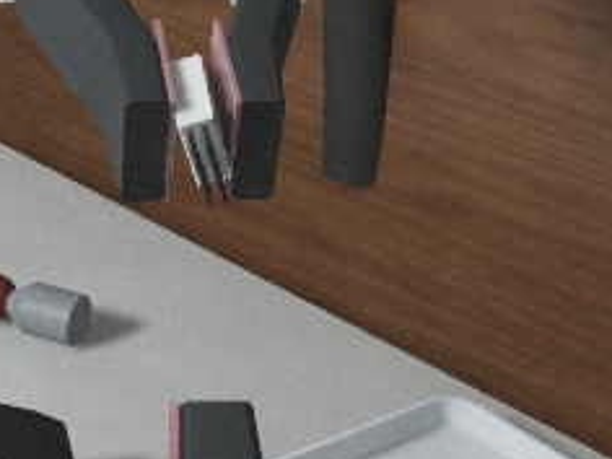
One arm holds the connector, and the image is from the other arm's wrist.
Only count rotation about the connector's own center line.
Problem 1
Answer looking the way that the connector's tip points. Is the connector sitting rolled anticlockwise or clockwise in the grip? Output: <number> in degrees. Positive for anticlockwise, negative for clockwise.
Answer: -19
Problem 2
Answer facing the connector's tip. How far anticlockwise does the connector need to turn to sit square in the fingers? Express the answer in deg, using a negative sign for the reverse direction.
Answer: -19
